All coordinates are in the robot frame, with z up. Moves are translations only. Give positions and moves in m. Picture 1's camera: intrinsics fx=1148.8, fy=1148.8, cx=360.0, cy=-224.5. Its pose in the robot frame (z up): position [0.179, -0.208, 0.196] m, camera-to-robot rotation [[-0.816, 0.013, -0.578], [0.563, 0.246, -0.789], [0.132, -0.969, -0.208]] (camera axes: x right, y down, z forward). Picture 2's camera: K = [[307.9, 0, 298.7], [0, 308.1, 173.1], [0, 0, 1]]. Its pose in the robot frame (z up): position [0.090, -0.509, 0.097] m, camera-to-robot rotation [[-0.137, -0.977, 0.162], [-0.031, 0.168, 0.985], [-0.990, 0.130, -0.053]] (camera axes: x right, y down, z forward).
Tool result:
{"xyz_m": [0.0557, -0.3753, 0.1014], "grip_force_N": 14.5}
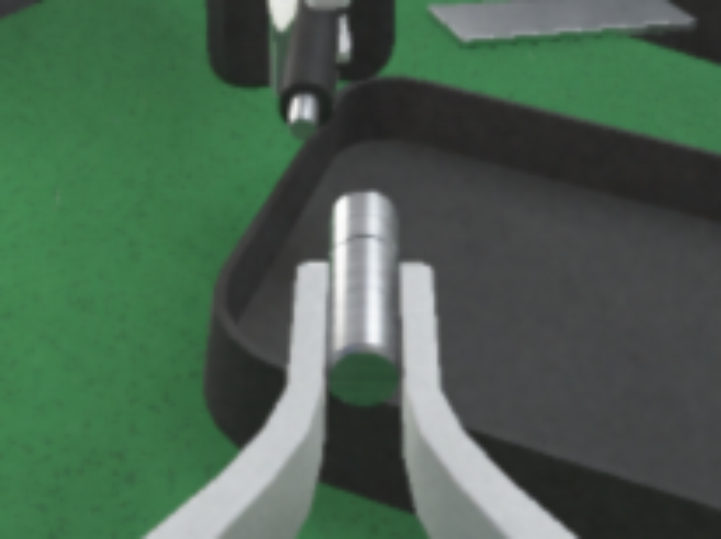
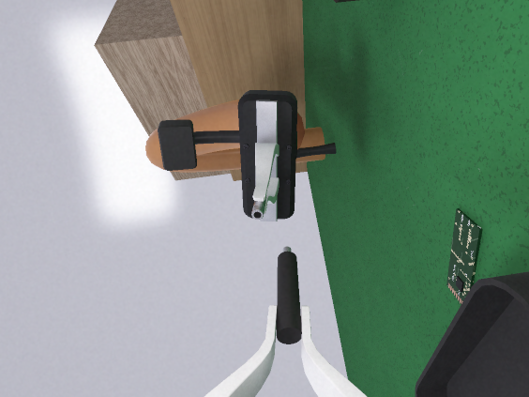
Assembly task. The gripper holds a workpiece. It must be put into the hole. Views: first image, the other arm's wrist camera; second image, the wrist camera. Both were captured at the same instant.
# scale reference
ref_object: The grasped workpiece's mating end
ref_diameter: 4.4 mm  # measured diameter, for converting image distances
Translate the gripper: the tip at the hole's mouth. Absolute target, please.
[0.0772, -0.3301, 0.1185]
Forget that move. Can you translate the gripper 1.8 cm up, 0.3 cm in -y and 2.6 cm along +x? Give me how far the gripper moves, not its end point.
[0.0260, -0.0030, 0.0180]
